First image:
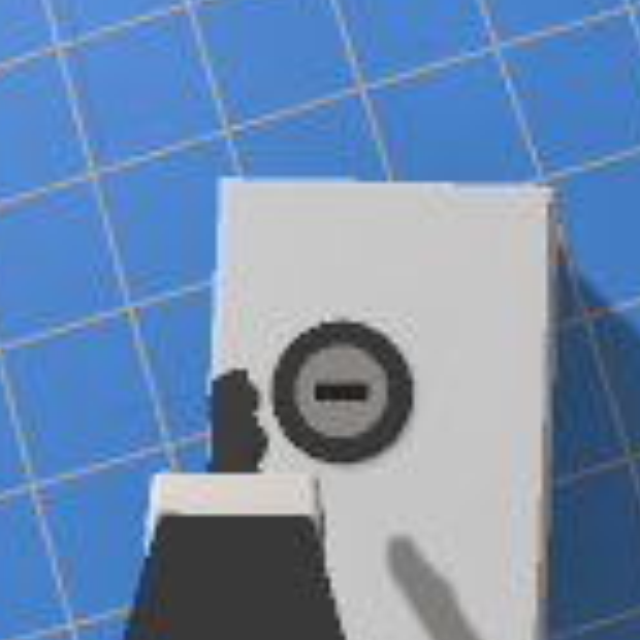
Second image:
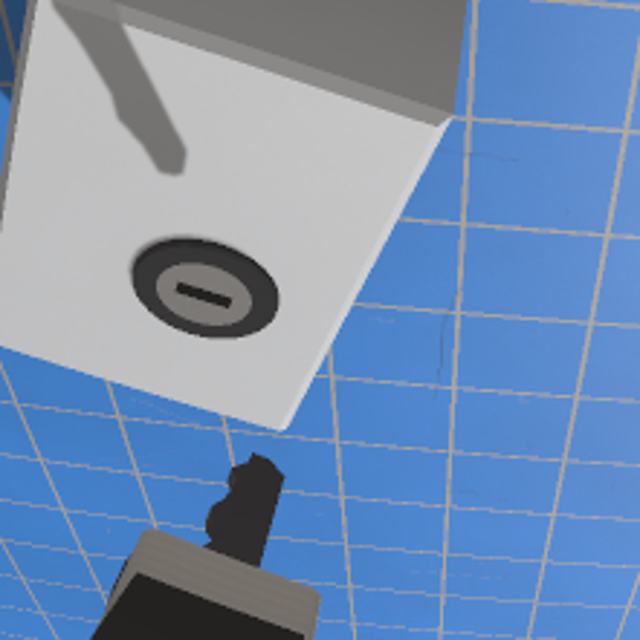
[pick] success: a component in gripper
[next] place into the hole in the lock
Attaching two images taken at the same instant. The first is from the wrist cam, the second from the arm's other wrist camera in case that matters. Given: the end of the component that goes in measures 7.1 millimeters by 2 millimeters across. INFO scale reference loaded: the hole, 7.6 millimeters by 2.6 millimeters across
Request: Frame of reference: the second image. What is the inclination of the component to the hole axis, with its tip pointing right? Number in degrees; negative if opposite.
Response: 5
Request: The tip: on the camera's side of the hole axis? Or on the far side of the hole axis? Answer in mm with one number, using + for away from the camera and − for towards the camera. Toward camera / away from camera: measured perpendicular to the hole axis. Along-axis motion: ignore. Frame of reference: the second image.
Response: 0
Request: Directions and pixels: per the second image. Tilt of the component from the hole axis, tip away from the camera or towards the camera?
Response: away
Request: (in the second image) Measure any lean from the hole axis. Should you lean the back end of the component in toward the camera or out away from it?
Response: away
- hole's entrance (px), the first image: (341, 391)
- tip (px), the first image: (238, 376)
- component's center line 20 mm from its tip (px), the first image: (238, 455)
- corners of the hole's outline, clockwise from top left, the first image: (314, 381), (368, 383), (367, 401), (314, 399)
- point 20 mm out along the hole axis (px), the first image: (331, 377)
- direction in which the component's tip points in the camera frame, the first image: [0.00, -0.44, 0.90]
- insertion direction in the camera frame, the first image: [0.12, 0.12, 0.99]
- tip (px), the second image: (258, 462)
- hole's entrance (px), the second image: (203, 295)
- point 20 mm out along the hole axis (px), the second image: (171, 419)
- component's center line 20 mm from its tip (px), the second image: (233, 538)
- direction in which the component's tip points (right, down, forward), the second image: [-0.02, -0.19, 0.98]
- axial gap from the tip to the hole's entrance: 23 mm
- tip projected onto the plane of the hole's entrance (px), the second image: (287, 317)
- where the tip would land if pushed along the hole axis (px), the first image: (259, 393)
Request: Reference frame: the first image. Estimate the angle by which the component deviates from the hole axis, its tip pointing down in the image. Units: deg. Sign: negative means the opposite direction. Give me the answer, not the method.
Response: -33
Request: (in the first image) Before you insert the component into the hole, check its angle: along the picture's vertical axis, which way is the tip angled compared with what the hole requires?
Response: Up
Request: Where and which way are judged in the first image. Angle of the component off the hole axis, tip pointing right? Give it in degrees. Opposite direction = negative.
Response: -6
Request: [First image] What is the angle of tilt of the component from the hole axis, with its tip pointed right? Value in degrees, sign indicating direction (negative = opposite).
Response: -6
